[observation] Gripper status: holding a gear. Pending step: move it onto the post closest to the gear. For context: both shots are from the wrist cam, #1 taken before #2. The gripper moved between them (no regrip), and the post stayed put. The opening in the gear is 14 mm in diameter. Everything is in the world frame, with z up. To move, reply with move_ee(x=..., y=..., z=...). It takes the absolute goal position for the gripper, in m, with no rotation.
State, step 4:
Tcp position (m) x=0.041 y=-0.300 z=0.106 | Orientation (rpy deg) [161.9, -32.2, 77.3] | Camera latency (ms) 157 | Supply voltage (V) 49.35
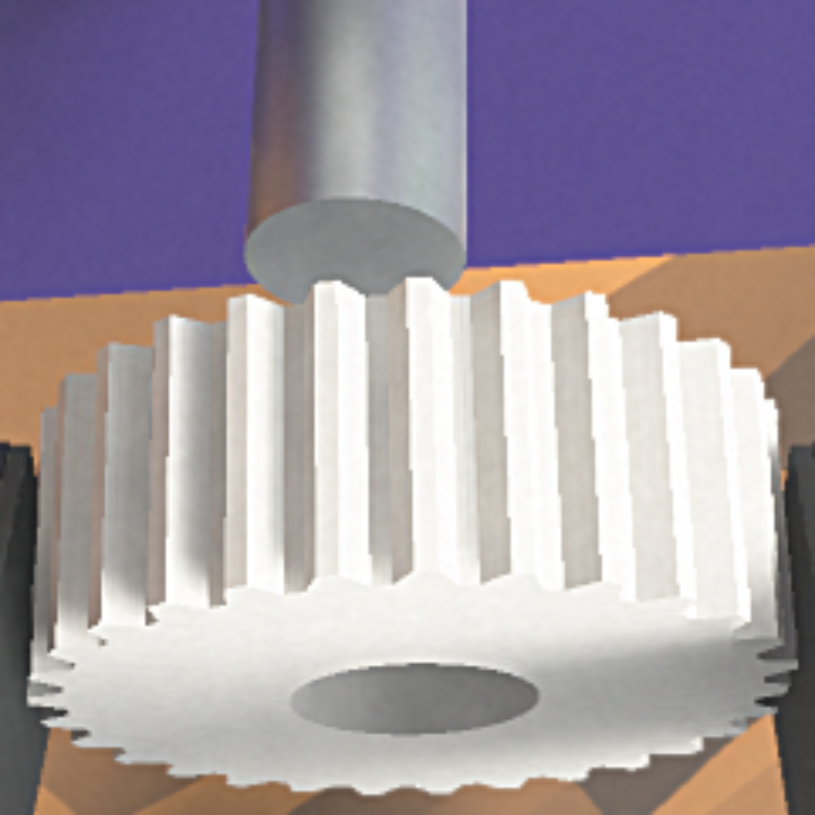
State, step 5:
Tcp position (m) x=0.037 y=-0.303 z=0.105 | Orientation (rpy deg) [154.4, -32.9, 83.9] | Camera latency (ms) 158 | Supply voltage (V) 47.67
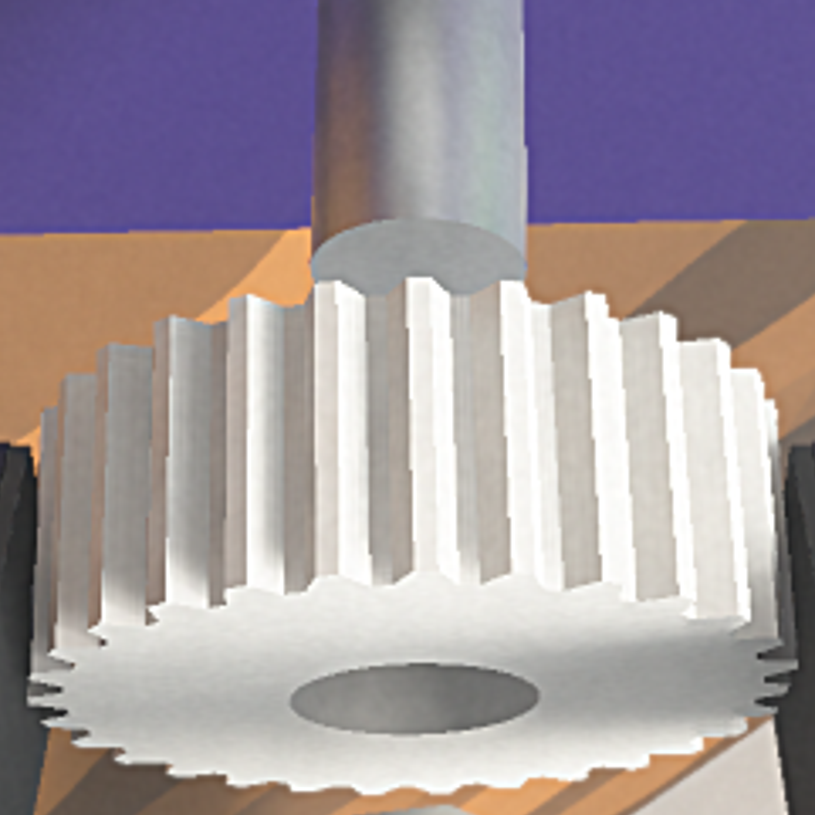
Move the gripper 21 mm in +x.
move_ee(x=0.058, y=-0.303, z=0.105)
